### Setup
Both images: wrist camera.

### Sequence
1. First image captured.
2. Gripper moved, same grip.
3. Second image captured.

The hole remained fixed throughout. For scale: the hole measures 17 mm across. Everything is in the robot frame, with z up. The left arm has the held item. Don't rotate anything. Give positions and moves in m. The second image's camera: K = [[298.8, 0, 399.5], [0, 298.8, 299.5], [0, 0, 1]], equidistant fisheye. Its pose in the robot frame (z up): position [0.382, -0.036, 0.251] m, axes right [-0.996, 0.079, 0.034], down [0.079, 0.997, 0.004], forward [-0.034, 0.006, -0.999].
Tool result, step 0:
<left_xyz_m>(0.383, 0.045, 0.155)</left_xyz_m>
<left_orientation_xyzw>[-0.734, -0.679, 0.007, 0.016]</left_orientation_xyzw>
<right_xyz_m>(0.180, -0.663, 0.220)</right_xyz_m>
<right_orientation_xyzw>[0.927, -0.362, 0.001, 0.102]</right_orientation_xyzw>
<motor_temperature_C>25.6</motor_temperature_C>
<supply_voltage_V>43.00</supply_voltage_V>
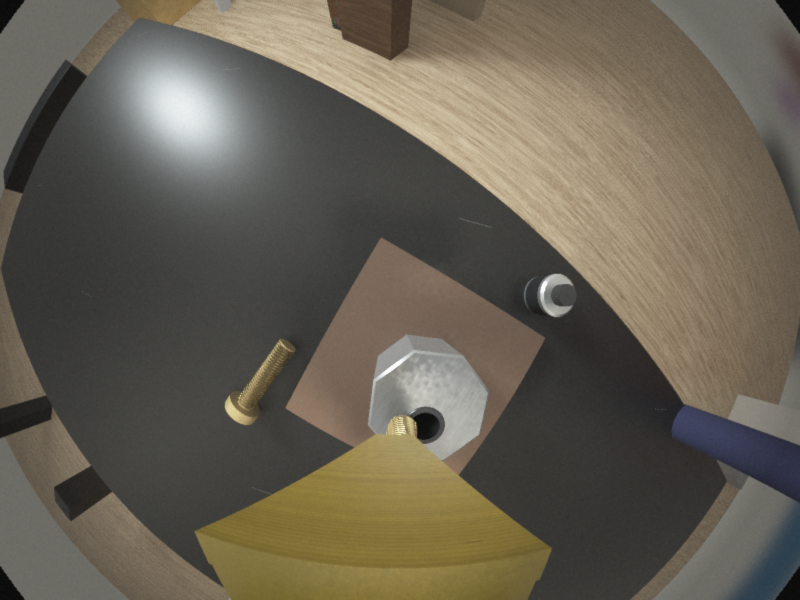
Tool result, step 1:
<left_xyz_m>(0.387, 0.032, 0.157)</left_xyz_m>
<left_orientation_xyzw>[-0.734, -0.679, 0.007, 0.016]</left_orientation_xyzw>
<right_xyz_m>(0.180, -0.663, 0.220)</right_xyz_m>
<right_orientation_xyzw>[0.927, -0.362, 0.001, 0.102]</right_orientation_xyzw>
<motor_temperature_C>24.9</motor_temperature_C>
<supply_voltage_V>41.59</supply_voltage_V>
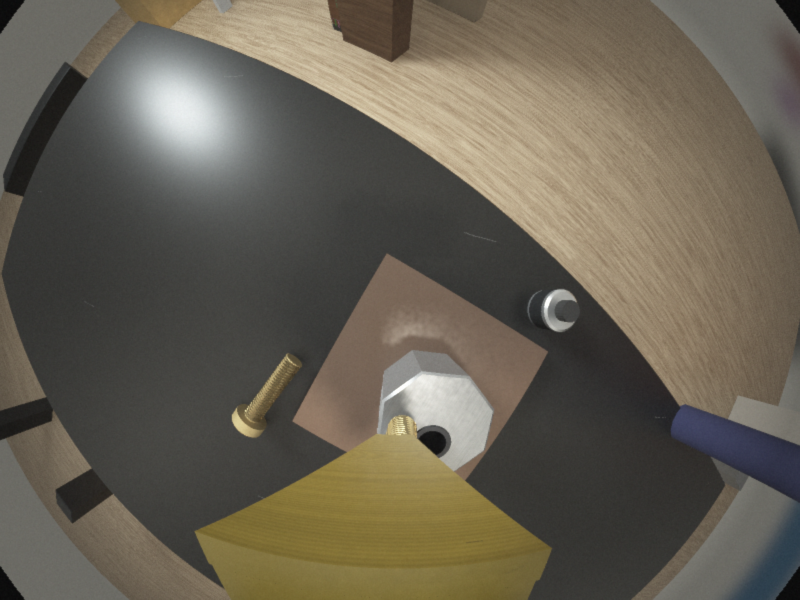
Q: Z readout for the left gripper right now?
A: 0.157 m
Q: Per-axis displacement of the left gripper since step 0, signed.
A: (0.004, -0.013, 0.002)
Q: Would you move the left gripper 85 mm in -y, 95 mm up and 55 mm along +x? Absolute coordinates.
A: (0.442, -0.053, 0.252)
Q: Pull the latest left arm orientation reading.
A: [-0.734, -0.679, 0.007, 0.016]
